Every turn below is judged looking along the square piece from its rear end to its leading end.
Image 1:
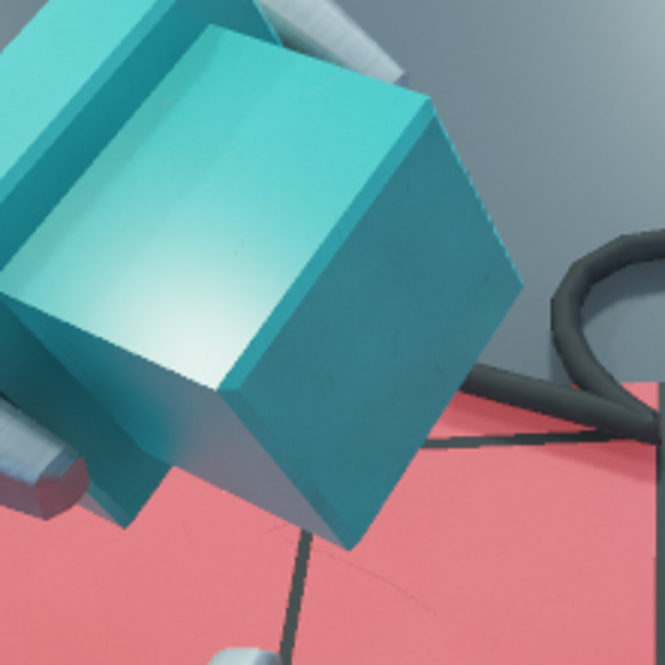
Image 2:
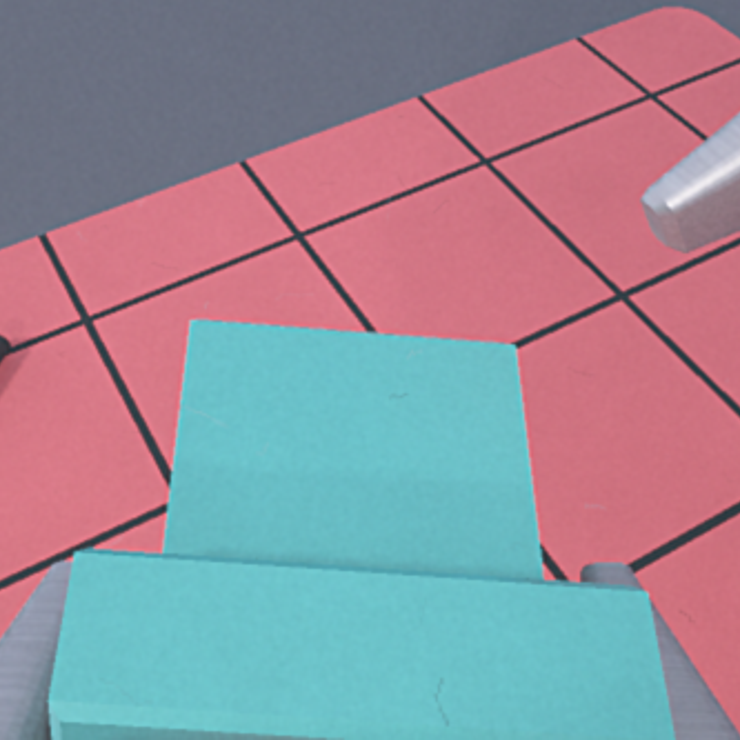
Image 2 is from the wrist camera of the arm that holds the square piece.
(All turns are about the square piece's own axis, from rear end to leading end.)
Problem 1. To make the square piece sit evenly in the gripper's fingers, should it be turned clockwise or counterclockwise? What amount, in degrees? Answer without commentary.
Counterclockwise, 8°
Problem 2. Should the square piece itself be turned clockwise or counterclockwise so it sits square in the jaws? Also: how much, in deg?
Counterclockwise, 8°
